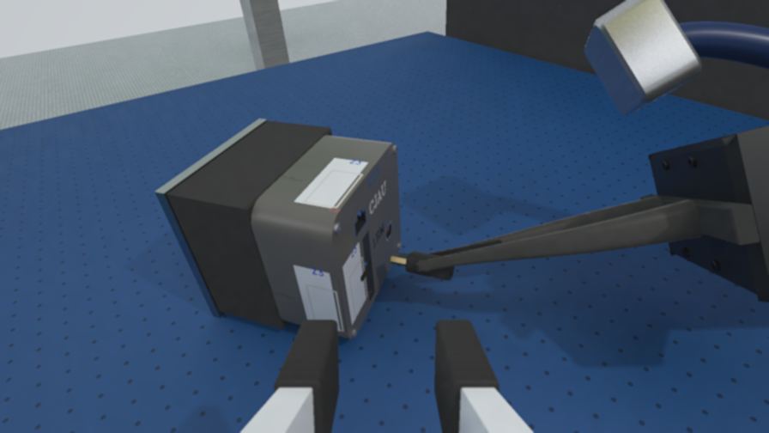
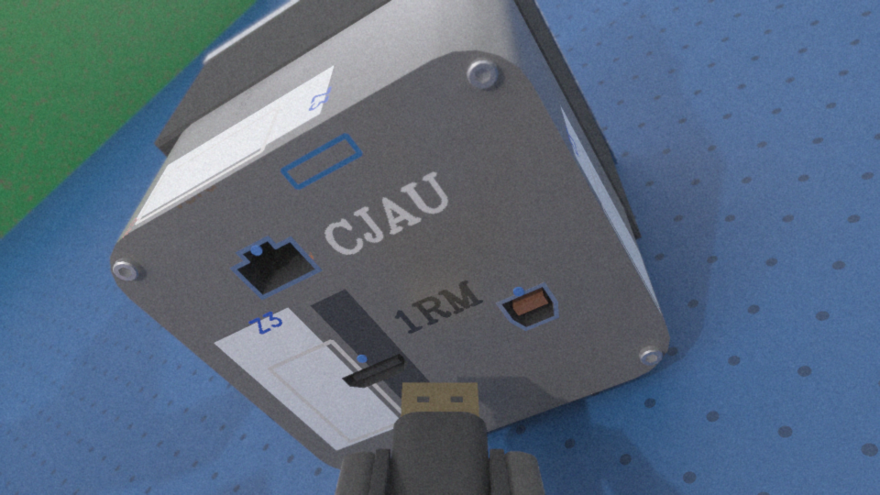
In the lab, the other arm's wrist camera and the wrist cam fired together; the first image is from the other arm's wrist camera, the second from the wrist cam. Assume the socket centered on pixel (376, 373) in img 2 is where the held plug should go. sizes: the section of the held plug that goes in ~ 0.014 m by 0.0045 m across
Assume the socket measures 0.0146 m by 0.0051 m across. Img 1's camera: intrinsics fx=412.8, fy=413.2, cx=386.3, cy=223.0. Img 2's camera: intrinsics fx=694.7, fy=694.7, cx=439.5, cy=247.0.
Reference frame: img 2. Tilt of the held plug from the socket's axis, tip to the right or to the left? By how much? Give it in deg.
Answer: 0°
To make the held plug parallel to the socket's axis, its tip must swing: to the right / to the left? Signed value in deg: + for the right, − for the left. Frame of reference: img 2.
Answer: 0
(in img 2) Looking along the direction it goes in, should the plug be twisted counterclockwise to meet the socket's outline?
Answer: Yes.
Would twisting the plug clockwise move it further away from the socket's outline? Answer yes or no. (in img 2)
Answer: Yes
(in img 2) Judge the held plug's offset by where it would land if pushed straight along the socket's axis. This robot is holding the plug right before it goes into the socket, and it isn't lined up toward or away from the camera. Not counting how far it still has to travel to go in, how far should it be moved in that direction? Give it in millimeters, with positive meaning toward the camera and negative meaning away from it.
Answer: -8 mm
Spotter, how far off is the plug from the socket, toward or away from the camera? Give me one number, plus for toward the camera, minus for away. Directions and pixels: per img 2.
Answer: +8 mm
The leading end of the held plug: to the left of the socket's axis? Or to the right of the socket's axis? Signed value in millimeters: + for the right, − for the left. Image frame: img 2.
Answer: 13
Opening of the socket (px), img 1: x=366, y=271
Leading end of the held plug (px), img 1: x=394, y=257
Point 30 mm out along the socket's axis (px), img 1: x=419, y=283
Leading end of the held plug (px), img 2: x=439, y=389
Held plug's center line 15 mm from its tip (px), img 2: x=439, y=457
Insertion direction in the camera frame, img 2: [0.00, -0.62, 0.79]
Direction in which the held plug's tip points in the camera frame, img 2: [0.00, -0.62, 0.79]
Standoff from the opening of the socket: 11 mm
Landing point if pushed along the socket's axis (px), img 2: x=439, y=348
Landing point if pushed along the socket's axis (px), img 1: x=376, y=254
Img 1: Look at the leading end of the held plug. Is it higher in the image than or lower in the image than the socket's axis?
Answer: Higher
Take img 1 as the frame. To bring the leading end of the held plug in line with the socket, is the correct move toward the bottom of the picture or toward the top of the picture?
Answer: Down
